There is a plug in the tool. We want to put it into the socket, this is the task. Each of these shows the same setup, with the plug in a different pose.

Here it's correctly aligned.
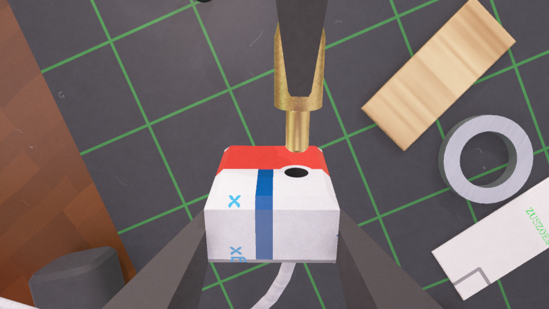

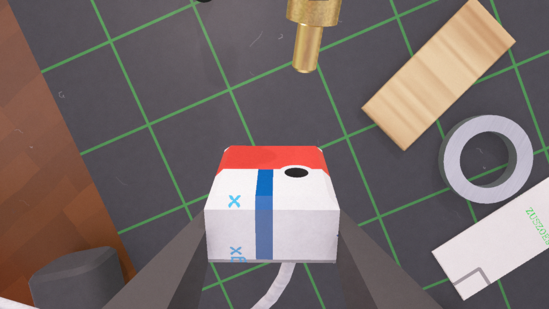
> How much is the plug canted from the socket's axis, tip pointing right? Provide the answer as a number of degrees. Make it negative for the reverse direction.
-7
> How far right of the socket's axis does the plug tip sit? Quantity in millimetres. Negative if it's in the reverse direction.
+1.0
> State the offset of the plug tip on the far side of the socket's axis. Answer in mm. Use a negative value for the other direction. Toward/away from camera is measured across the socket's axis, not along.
+2.1
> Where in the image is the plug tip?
[303, 70]
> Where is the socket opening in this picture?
[296, 172]

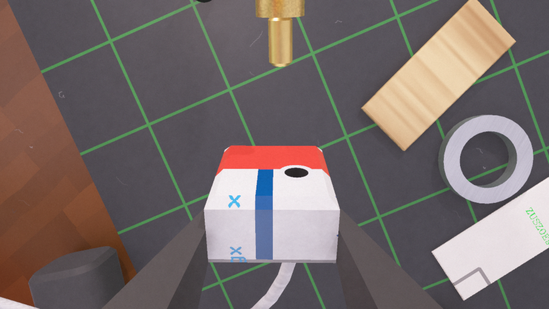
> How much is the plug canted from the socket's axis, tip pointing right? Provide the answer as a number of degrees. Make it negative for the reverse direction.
+1
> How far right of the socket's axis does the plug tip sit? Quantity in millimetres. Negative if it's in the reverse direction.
-4.2
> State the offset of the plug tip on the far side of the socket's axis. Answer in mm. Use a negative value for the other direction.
+6.3
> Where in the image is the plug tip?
[280, 65]
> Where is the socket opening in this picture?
[296, 172]

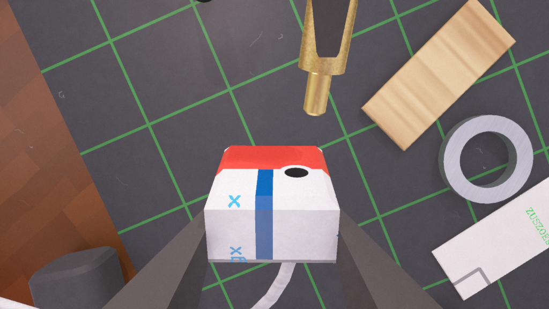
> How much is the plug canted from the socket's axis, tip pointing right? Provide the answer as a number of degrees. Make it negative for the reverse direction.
-7
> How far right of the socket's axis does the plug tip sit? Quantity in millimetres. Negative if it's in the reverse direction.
+3.8
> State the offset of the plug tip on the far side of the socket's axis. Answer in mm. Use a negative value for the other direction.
+5.9
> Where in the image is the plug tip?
[313, 113]
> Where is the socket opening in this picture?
[296, 172]

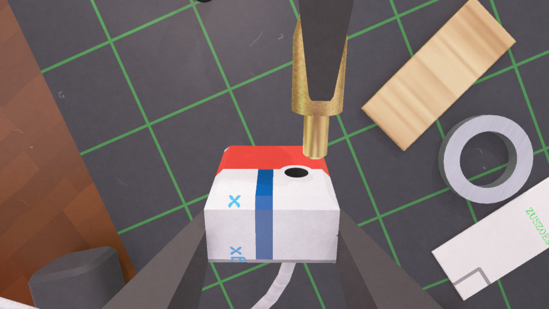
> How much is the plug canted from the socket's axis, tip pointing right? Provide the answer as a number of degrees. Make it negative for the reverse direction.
0
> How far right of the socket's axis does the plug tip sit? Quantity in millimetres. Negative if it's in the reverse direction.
+4.2
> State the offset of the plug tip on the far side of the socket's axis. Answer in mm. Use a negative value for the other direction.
-4.5
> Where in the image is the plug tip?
[314, 156]
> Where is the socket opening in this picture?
[296, 172]
